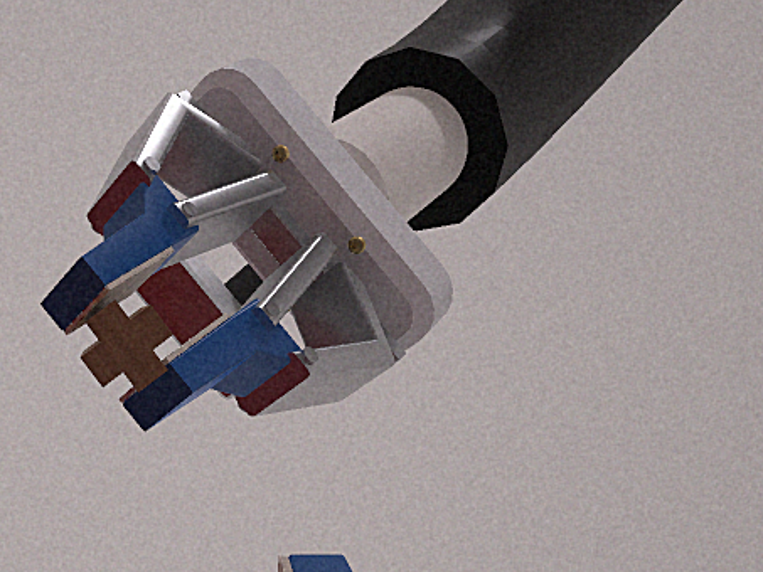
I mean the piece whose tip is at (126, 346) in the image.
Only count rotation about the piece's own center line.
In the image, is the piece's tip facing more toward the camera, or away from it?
toward
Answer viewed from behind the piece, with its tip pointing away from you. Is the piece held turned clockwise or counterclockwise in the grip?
counterclockwise
